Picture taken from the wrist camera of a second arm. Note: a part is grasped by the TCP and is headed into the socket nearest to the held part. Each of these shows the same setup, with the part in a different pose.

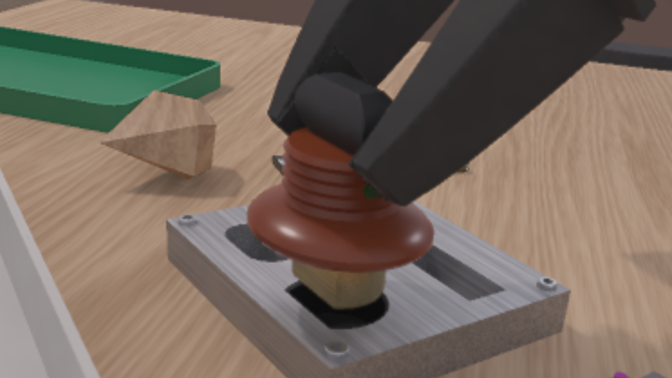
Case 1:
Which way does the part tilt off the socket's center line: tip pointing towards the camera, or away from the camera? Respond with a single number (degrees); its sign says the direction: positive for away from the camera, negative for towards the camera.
0

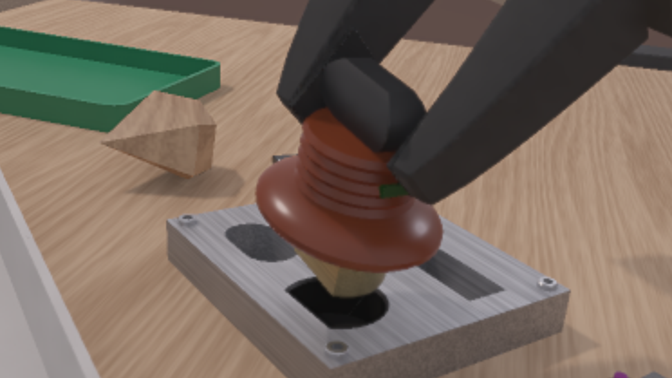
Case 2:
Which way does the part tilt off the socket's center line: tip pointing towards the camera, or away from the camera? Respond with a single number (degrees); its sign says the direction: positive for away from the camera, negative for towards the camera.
7

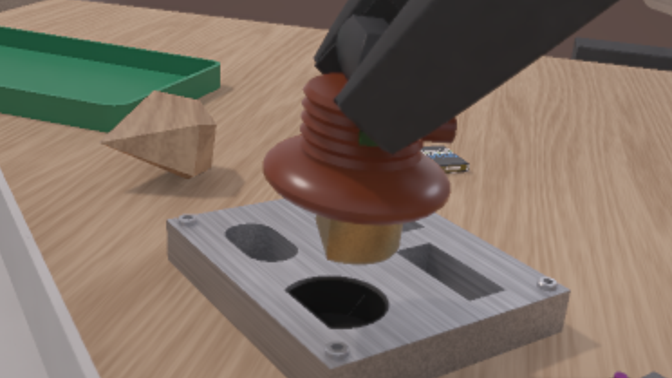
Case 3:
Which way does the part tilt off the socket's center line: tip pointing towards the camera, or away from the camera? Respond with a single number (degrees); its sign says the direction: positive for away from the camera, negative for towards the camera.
0
